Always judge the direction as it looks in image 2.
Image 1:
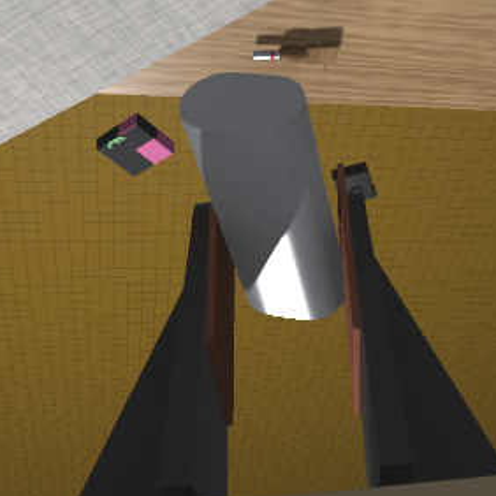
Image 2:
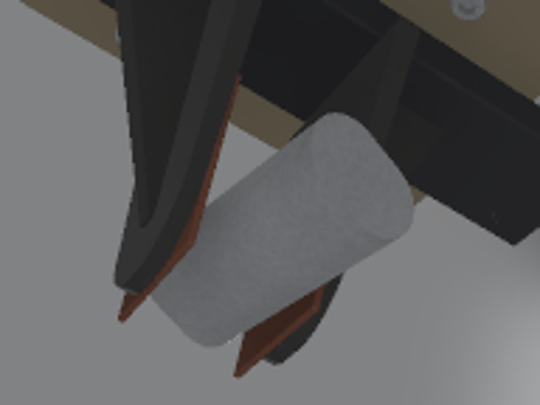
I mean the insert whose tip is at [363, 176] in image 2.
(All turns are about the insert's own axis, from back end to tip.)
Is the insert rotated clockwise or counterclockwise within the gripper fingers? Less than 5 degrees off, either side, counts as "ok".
clockwise

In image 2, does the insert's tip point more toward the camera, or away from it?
toward
